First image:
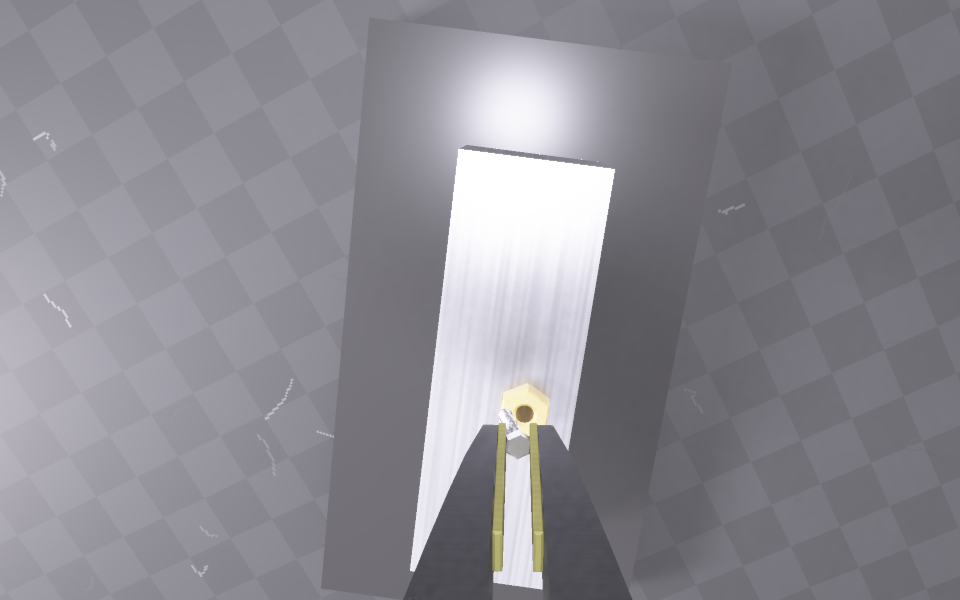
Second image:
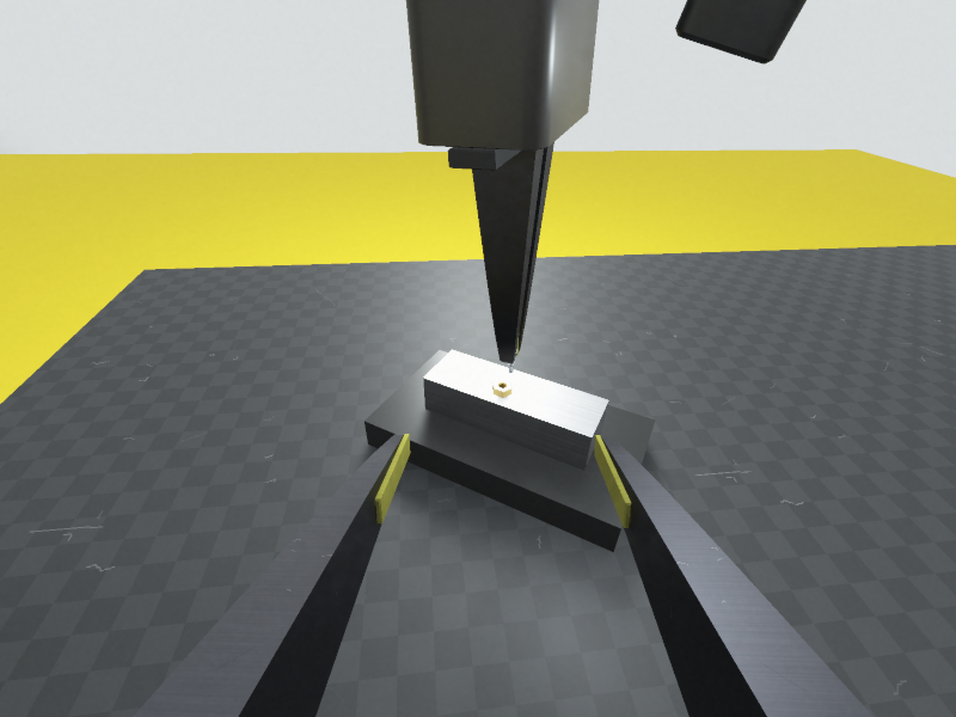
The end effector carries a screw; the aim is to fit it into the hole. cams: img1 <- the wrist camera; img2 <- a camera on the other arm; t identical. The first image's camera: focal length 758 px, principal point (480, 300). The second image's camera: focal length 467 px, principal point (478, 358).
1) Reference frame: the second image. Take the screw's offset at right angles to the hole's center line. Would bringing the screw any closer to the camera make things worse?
No

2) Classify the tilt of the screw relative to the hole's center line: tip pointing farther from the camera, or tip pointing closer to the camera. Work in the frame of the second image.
Farther

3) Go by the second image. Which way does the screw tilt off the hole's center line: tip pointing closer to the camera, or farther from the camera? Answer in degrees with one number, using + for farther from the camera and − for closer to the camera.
9.5
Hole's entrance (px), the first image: (524, 415)
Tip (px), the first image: (505, 414)
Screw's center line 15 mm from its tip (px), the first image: (516, 441)
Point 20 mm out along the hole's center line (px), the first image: (525, 454)
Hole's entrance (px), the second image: (502, 385)
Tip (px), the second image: (510, 371)
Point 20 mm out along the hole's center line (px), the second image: (504, 355)
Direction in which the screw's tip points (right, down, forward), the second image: [0.00, 0.71, 0.71]
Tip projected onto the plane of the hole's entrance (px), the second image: (510, 382)
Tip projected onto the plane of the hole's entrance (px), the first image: (505, 401)

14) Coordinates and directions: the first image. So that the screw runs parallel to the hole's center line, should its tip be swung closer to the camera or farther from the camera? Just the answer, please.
Closer

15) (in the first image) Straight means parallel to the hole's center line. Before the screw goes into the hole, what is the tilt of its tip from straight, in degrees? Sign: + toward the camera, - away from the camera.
-2.2°
